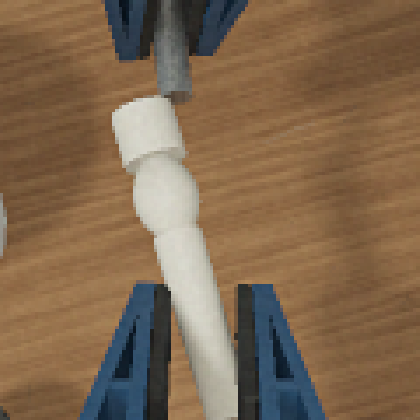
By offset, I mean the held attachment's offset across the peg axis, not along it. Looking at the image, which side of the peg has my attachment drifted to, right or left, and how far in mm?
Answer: Left, 5.9 mm
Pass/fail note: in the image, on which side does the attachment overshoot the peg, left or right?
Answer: Left
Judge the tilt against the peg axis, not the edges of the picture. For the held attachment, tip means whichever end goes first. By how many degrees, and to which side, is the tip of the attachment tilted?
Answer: 9° to the left
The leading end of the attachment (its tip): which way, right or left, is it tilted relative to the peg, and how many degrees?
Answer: Left, 9°
